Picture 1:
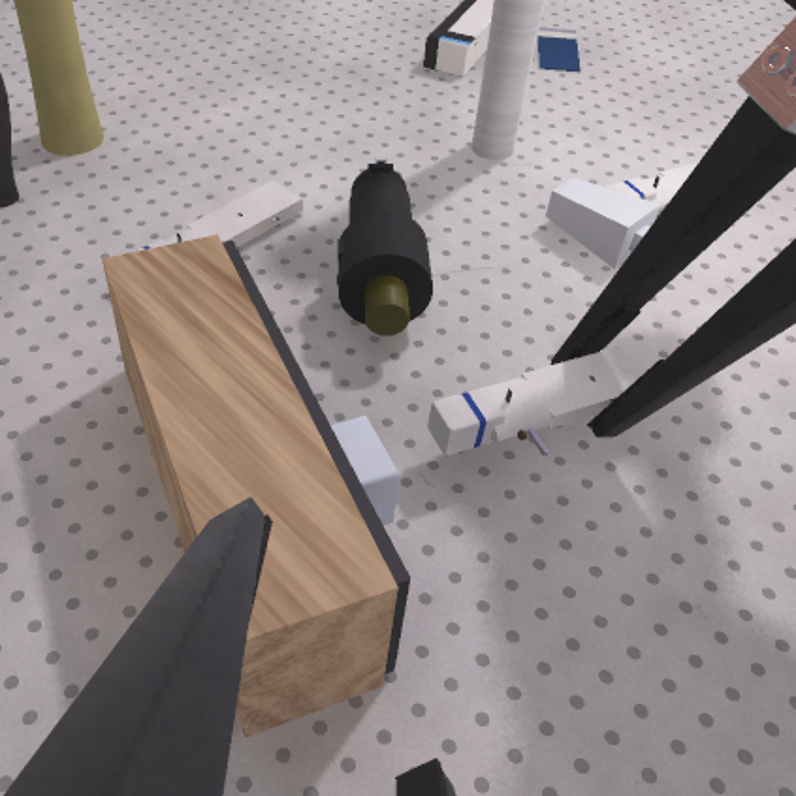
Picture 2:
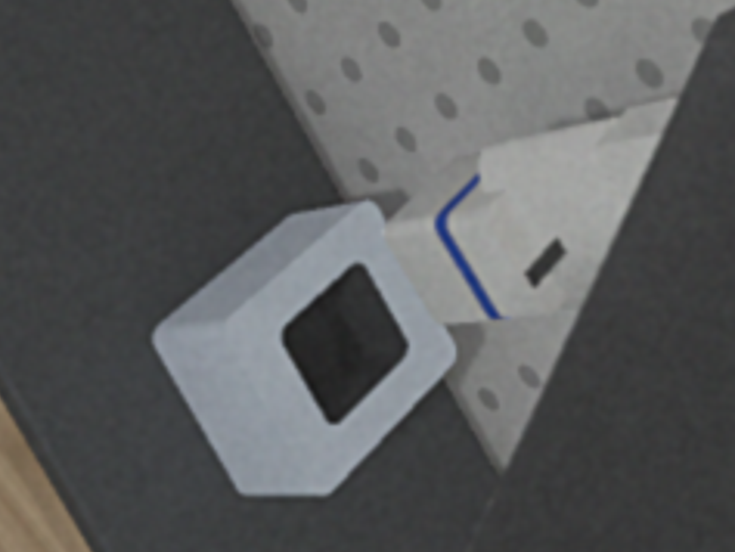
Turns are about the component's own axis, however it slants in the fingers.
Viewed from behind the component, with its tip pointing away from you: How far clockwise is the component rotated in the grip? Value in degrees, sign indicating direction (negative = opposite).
8
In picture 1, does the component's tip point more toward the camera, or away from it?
toward
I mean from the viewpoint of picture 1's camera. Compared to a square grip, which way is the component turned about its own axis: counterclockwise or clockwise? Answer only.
counterclockwise
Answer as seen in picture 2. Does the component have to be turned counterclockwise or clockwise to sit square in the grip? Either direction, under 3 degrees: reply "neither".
counterclockwise
